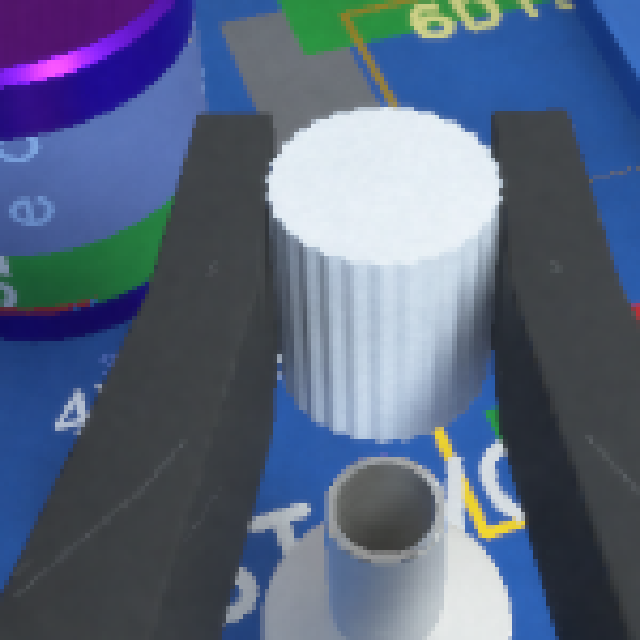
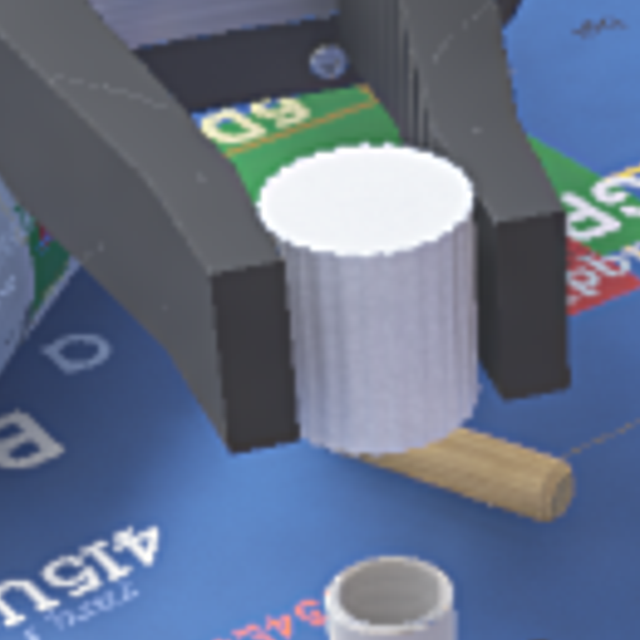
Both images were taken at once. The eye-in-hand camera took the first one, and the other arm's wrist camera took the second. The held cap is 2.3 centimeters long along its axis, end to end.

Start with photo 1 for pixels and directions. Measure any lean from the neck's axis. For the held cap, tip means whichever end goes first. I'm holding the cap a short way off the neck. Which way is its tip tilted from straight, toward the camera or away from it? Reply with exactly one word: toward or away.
toward
